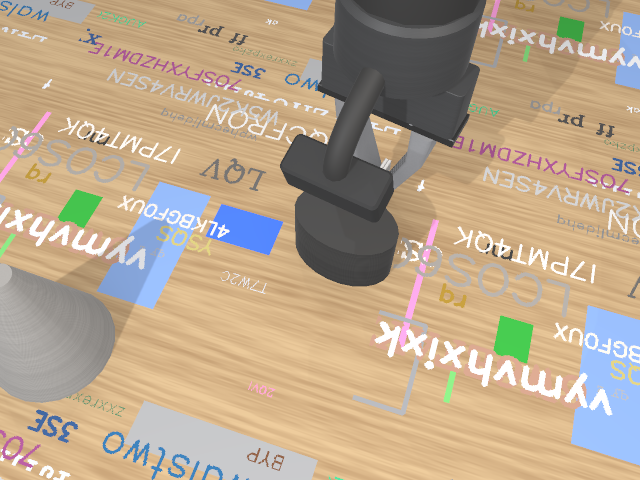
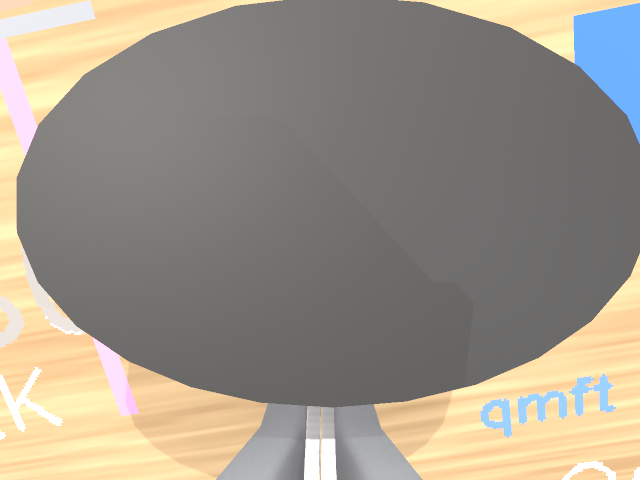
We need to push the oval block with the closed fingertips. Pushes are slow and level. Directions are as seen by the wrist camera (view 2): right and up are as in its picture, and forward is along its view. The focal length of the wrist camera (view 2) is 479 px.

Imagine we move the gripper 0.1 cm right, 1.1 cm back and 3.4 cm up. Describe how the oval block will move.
It slides along with almost no turn.

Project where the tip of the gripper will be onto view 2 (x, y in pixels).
(325, 240)

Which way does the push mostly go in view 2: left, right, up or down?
up

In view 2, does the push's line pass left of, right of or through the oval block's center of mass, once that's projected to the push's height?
Through it
